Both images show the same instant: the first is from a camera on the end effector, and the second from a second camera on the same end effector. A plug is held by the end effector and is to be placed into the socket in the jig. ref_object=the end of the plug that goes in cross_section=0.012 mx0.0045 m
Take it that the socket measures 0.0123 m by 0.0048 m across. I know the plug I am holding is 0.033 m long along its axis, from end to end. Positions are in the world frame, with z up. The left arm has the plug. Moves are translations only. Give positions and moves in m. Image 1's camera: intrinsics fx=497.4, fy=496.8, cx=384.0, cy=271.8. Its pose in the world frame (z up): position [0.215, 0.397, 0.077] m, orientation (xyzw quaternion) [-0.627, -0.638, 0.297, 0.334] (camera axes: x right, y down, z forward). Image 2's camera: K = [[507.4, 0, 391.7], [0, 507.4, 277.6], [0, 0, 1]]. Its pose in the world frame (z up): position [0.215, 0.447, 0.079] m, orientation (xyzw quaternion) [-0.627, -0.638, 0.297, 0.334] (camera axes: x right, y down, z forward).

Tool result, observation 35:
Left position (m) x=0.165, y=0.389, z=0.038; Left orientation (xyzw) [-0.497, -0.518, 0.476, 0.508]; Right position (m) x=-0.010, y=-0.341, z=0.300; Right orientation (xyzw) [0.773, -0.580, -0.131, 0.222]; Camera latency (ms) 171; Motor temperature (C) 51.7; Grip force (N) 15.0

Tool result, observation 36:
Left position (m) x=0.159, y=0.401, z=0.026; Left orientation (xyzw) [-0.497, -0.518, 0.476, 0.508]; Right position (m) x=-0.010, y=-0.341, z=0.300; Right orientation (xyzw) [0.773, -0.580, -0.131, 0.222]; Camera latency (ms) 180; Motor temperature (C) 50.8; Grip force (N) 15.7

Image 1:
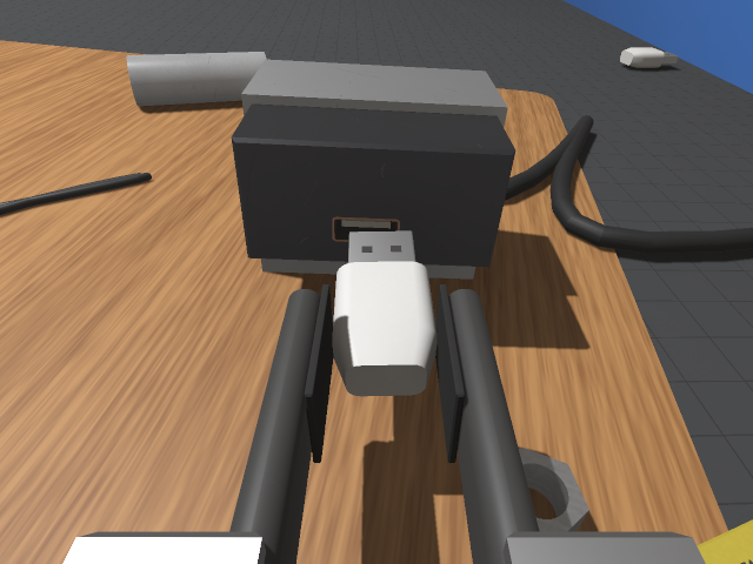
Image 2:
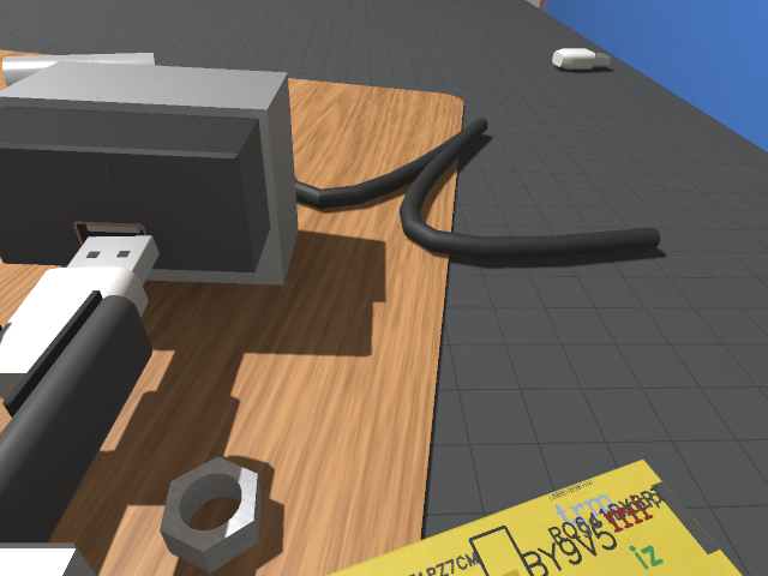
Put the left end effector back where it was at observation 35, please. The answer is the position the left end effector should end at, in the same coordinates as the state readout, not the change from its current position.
x=0.165, y=0.389, z=0.038

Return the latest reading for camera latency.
180 ms

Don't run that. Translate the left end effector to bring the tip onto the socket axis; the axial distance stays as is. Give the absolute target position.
x=0.159, y=0.398, z=0.027
